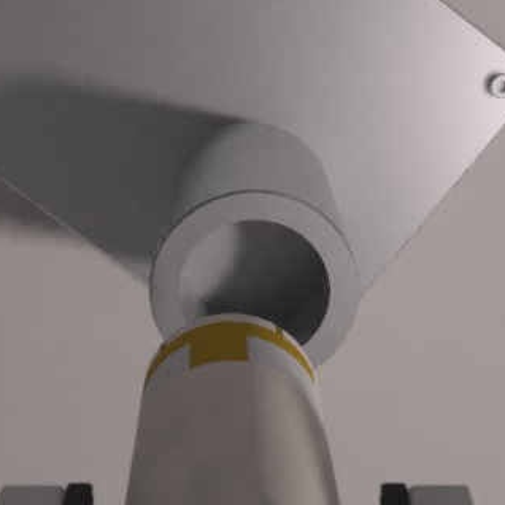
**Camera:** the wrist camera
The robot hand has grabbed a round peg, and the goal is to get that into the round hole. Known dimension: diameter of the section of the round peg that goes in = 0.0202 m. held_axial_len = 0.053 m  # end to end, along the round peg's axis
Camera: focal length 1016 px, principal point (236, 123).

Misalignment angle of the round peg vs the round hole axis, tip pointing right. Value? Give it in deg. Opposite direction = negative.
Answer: -1
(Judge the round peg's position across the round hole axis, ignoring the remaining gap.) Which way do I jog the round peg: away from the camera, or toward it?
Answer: toward
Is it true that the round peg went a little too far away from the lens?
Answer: Yes
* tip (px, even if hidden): (230, 388)
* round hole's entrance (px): (254, 292)
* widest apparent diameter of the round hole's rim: 151 px
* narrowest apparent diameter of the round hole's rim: 142 px
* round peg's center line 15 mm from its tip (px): (231, 457)
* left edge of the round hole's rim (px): (178, 293)
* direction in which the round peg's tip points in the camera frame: [-0.02, -0.22, 0.98]
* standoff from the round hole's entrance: 22.3 mm
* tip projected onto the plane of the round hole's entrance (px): (231, 315)
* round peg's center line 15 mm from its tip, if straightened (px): (229, 455)
